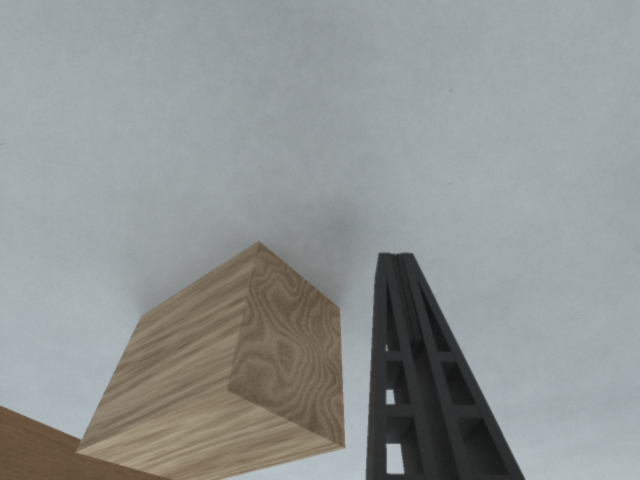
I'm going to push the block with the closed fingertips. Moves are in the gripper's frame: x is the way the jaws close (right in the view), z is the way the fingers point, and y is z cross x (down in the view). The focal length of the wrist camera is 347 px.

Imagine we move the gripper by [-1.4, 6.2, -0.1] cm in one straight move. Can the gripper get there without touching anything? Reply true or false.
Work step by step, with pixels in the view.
Path of the gripper's tip: [393, 265] to [333, 378]
Height above the table: 3.2 cm to 3.2 cm
After 4.7 cm, a finger hits the block at [323, 438].
Answer: false

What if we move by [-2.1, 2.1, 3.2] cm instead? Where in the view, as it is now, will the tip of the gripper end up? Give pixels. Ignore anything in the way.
[316, 242]

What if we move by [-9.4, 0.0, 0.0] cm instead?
[34, 261]

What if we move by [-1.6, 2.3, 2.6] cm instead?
[330, 256]
